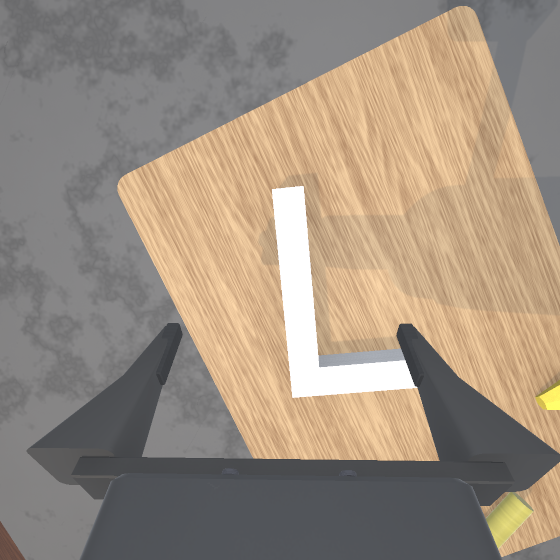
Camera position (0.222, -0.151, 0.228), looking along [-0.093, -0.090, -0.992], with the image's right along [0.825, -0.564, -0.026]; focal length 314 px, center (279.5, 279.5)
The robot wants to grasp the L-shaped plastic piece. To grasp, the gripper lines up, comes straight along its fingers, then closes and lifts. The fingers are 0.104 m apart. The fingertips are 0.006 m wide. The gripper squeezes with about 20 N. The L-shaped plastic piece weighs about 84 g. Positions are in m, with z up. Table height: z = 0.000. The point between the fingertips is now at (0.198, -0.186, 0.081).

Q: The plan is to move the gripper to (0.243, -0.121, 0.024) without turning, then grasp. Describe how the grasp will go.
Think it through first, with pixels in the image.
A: Open fingertips: (206, 181) and (372, 179)
Their height above the table: 0.024 m
Way in: clear.
Between the pads: nothing. They close 0.002 m to the side of it.
Answer: The fingers miss it, and close on air.
